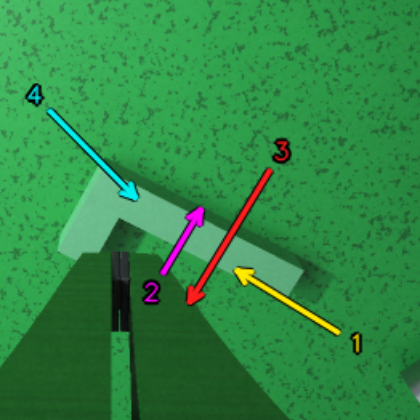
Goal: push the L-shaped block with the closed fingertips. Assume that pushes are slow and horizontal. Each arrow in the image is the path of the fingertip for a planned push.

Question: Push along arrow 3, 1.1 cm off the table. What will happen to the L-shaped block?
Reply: It slides, and turns clockwise by about 45° (seen from above).
